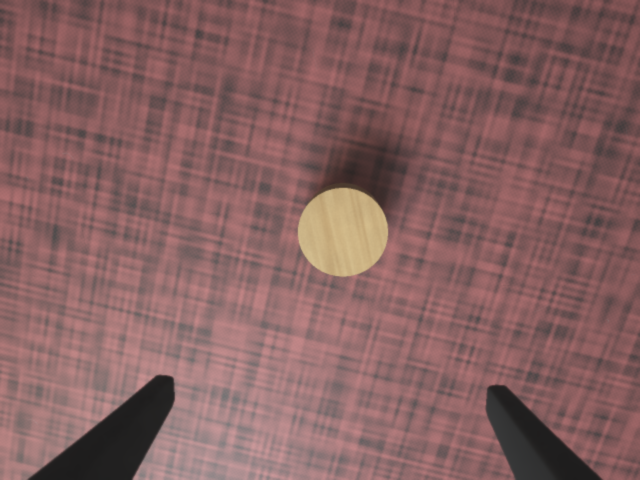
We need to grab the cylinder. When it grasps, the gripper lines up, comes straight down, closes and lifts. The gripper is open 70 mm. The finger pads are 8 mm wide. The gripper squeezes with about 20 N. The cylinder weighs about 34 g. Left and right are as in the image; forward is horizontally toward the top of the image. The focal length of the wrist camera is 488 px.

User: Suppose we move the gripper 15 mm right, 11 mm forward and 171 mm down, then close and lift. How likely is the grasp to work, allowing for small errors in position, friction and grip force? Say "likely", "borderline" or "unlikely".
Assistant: borderline

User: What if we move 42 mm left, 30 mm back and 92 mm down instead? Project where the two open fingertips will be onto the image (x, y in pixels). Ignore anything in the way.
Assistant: (154, 344) and (318, 349)

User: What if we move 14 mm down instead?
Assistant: (193, 361) and (469, 369)

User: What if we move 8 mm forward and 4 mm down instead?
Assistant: (178, 346) and (483, 355)
